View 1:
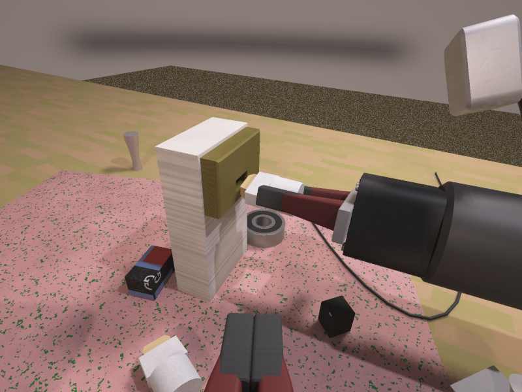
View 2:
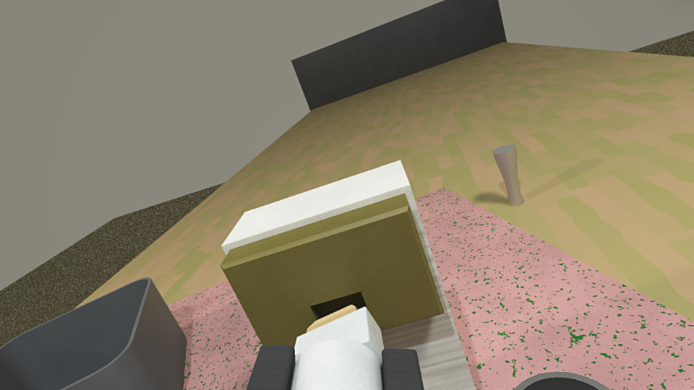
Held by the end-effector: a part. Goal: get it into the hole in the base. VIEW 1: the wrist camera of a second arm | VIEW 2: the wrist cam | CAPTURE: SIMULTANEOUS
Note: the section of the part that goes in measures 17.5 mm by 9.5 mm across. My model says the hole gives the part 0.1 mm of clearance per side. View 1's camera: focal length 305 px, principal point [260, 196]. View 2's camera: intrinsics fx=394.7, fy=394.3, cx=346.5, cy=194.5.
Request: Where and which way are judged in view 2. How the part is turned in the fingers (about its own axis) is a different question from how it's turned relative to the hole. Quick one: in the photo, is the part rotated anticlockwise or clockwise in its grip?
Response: It's rotated anticlockwise in its grip.
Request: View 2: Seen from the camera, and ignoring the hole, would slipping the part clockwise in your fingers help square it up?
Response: Yes
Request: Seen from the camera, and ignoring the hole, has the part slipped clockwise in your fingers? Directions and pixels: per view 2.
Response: No
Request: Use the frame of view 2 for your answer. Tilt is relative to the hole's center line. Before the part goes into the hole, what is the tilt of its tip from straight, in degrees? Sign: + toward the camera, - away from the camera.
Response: +2.3°
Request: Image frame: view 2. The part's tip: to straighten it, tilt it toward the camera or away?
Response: Away, by 2.3°.
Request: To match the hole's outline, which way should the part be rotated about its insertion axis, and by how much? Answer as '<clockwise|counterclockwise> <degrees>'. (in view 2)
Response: clockwise 9.5
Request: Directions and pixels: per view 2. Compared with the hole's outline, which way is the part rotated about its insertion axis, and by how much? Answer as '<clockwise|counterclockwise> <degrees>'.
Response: counterclockwise 9.5
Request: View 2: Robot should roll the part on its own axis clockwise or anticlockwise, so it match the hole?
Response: clockwise
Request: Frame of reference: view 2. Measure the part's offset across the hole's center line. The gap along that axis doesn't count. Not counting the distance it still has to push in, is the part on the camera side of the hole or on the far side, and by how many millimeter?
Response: On the far side, 1.9 mm.
